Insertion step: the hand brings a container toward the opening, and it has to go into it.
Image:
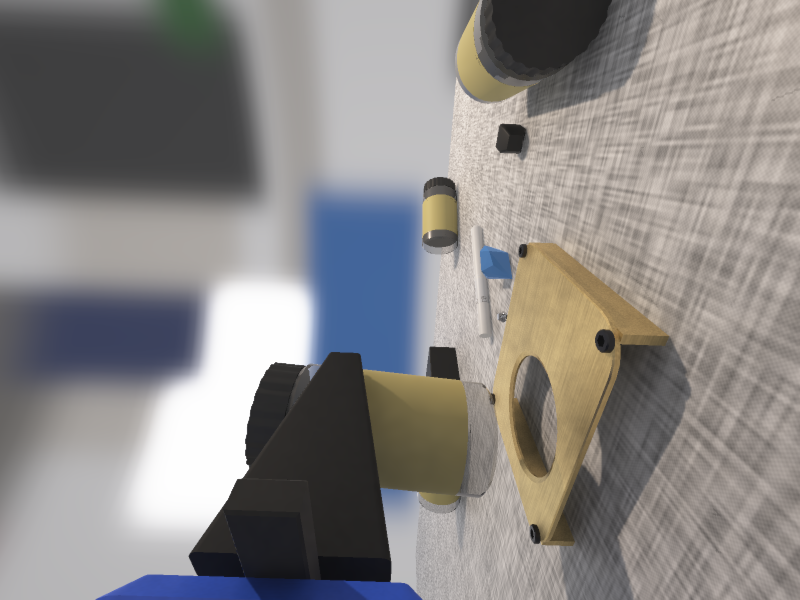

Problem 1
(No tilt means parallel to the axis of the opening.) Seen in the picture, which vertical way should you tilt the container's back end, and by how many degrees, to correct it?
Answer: Down, 4°

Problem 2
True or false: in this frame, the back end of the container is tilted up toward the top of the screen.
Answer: True

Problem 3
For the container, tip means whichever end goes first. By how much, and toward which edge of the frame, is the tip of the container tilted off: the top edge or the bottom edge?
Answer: 4° toward the bottom edge

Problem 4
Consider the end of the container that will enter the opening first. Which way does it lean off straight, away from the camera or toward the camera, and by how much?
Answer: Away from the camera, 3°

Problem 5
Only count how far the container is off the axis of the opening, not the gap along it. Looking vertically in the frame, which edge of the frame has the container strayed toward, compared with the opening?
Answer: The bottom edge

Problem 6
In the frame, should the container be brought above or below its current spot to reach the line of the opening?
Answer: Above
